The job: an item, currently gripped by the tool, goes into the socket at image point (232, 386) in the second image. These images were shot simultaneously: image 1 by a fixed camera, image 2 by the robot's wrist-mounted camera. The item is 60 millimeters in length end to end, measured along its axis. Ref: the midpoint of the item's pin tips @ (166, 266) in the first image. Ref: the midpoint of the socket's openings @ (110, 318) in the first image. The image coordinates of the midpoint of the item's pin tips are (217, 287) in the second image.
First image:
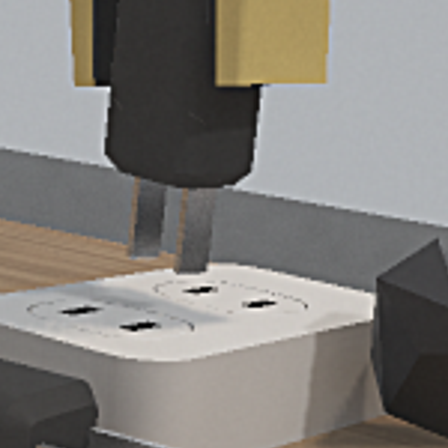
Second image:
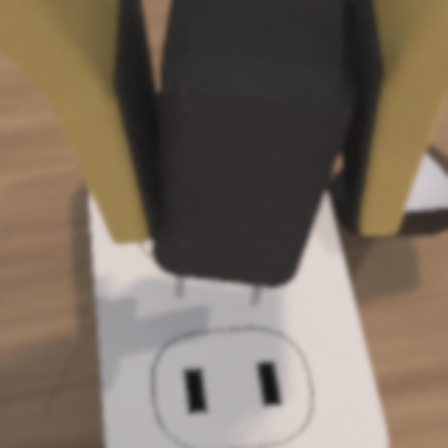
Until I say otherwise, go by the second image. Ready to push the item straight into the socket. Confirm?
No. Roll the item 12.7° anticlockwise, as seen from its upper end. Shift the item 0.006 m to the right and 0.014 m toward the viewer. Then slide it straight in.
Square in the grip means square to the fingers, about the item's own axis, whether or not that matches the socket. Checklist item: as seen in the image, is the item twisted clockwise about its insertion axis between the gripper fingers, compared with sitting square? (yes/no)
Yes
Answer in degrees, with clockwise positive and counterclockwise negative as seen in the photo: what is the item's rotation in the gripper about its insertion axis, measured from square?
+5.4°
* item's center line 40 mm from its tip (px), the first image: (191, 31)
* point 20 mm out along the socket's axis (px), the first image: (121, 199)
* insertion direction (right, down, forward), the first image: [-0.08, 0.97, 0.21]
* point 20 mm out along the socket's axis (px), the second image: (244, 335)
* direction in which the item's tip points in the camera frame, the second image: [-0.07, 0.52, 0.85]
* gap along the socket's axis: 0.007 m
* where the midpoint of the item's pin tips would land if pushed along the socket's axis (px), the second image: (214, 306)
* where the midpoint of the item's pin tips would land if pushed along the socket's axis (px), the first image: (162, 307)
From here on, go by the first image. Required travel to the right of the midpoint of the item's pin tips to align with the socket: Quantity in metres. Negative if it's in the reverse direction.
-0.008
